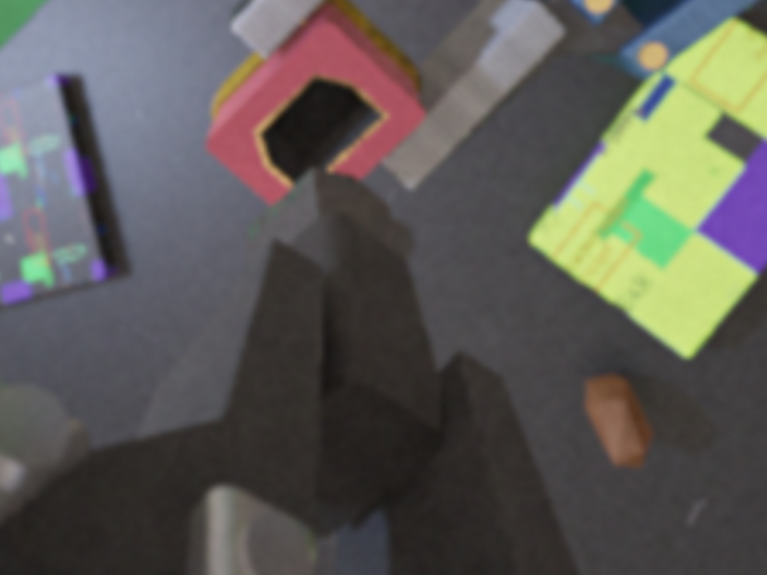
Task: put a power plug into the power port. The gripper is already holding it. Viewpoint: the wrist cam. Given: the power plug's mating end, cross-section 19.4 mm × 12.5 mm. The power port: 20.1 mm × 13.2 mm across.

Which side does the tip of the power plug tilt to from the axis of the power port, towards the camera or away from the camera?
towards

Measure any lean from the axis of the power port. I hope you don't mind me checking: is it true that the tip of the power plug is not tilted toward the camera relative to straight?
No

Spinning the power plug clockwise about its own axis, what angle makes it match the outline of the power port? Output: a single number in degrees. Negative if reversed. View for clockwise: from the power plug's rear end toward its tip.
0

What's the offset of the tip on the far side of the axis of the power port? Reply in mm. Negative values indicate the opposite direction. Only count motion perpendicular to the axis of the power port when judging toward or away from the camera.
6.1

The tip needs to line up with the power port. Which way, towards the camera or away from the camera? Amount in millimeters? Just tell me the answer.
towards, 6.1 mm

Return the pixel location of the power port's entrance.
[314, 130]

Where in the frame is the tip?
[311, 221]

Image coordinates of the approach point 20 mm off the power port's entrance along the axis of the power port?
[312, 183]

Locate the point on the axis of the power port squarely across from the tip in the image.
[312, 183]

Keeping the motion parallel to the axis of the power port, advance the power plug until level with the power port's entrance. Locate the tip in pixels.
[313, 163]
